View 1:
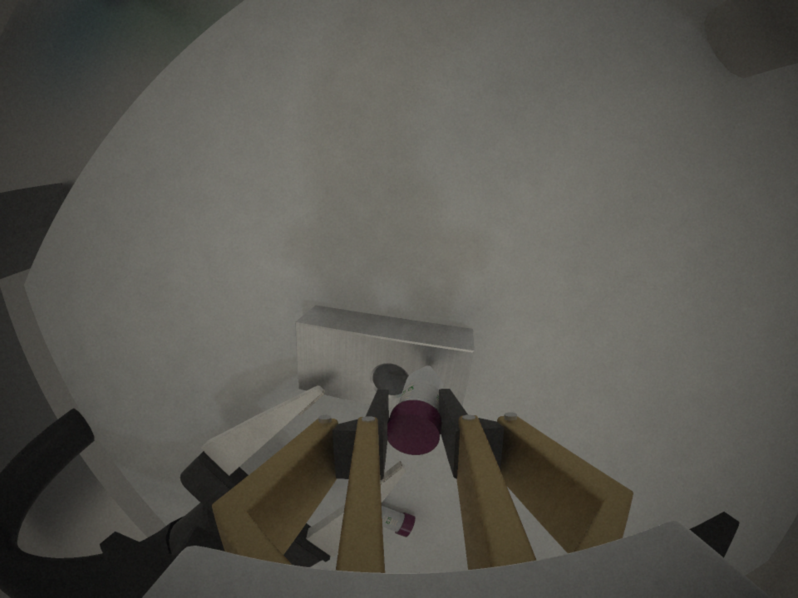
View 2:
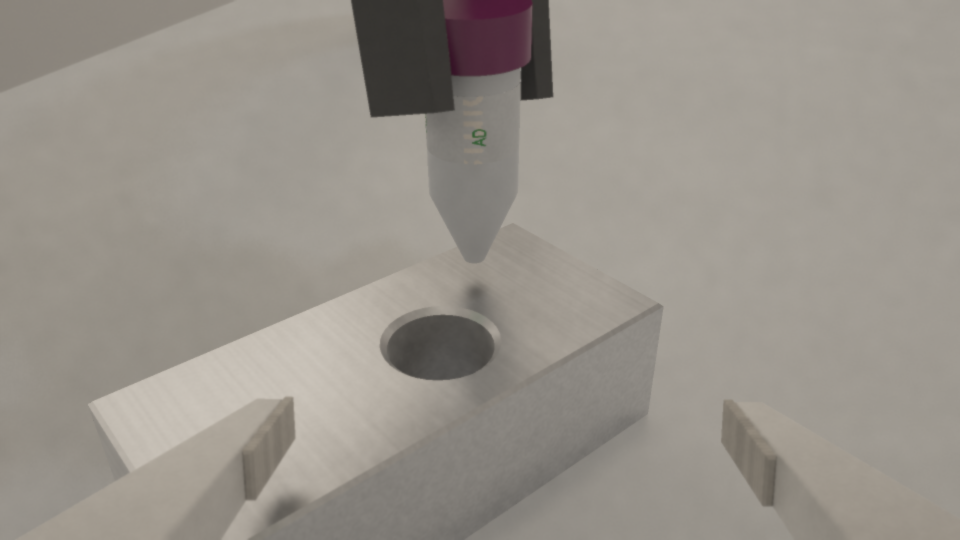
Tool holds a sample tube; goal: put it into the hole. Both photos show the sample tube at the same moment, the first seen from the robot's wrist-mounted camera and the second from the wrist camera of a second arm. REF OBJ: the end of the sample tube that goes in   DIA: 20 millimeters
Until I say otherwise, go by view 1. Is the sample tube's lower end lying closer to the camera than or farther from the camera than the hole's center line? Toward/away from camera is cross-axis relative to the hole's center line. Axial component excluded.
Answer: Closer
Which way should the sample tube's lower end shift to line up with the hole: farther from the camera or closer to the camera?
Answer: Farther
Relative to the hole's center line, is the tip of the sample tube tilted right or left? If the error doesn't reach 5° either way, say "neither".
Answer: neither
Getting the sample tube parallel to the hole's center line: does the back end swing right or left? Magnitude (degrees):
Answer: 0°
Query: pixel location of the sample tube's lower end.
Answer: [427, 369]
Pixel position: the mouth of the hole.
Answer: [390, 381]
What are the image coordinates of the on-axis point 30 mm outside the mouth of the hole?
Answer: [378, 409]
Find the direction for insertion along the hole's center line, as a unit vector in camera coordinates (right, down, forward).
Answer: [0.18, -0.31, 0.94]
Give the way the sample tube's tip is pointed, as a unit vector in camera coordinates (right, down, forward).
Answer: [0.19, -0.31, 0.93]
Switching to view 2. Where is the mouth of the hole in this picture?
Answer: [440, 340]
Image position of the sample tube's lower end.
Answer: [474, 257]
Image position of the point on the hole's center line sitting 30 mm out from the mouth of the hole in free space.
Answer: [435, 215]
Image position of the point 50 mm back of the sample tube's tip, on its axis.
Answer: [471, 47]
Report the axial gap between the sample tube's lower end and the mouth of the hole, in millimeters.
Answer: 5 mm
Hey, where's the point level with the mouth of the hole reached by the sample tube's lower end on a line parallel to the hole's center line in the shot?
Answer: [474, 274]
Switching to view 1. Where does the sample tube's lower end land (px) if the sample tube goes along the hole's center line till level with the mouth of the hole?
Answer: [428, 365]
